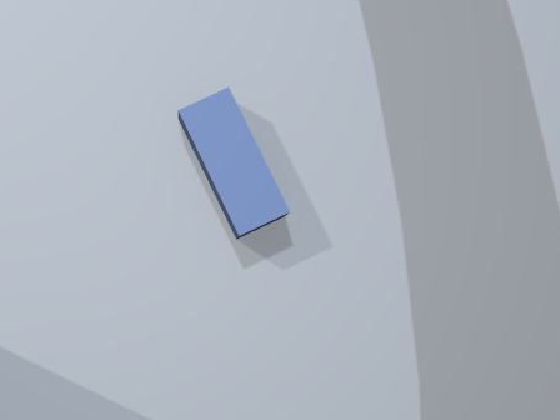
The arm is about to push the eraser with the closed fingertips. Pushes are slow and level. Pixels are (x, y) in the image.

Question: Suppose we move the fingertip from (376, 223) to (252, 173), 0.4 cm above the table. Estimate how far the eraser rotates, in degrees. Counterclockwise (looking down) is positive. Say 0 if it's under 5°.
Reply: -17
